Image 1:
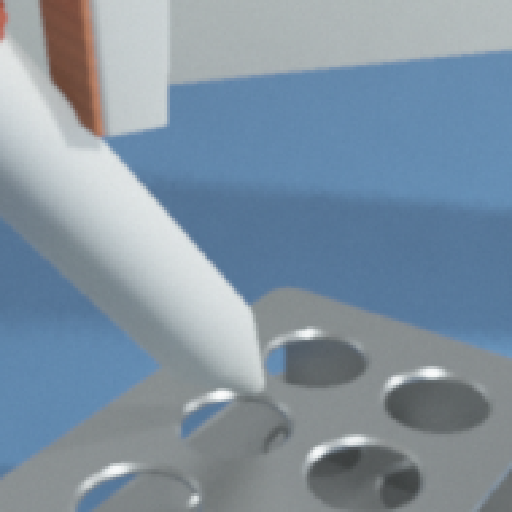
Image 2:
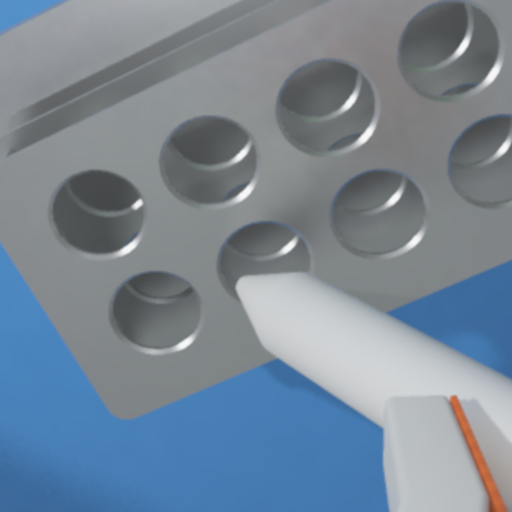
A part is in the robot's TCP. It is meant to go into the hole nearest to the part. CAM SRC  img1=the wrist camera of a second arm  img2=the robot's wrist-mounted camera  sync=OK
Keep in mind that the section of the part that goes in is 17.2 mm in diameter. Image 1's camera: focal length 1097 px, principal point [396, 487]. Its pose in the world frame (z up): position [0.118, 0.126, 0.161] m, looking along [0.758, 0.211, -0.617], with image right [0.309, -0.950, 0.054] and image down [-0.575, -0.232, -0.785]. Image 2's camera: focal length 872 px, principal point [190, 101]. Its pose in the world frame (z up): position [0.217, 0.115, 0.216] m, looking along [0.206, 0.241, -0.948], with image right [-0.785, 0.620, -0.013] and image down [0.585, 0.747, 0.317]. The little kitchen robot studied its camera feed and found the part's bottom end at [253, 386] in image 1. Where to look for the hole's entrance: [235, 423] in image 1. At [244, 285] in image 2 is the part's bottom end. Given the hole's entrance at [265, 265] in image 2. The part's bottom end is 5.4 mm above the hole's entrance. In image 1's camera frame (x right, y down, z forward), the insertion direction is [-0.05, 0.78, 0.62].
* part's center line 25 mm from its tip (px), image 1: [177, 307]
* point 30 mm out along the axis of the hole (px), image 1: [228, 271]
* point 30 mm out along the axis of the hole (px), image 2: [276, 345]
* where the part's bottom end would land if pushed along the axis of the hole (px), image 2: [243, 272]
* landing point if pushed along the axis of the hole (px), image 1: [254, 411]
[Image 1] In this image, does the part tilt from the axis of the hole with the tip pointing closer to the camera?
no
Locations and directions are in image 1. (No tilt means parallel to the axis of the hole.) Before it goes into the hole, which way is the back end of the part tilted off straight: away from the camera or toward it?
The back end is tilted 21° toward the camera.
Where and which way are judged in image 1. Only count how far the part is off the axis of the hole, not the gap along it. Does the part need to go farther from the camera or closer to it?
Closer to the camera, by 4 mm.
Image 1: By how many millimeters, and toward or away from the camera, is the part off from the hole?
4 mm away from the camera.
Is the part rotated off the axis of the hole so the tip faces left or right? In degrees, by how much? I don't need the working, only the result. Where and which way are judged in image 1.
28° right
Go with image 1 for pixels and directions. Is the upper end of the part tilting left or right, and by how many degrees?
Left, 28 degrees
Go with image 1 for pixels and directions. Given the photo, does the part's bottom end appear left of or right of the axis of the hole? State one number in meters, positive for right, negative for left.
0.004
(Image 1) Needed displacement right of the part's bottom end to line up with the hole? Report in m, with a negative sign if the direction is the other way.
-0.004
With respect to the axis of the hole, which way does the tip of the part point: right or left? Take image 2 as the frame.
left
